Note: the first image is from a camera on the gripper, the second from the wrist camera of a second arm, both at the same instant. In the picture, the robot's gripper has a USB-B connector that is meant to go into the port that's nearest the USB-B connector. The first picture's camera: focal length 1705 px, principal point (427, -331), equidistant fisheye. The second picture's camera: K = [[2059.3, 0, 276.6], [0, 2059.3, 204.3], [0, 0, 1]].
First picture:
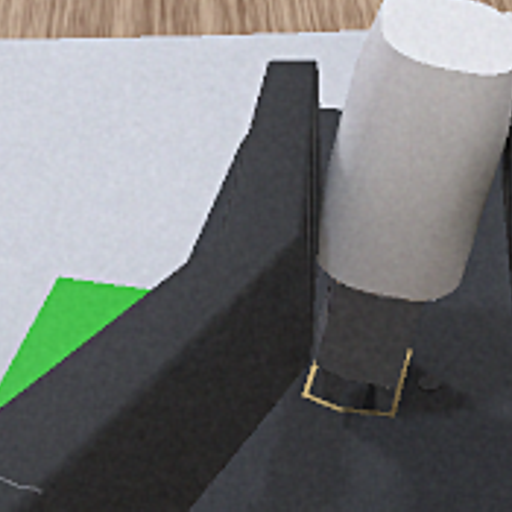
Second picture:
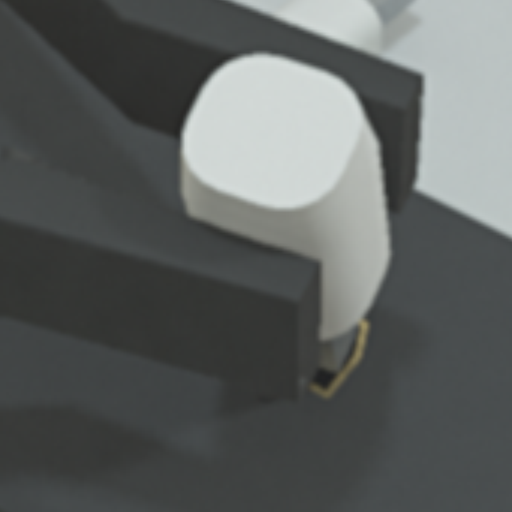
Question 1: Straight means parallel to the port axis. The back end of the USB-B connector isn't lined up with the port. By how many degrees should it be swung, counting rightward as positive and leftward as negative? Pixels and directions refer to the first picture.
-14°

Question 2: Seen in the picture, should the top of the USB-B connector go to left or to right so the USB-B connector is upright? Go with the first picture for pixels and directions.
left

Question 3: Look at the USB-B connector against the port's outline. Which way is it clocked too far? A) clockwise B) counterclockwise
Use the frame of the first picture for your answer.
B

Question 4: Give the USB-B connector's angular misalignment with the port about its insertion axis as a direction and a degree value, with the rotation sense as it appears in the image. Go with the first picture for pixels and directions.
anticlockwise 10 deg
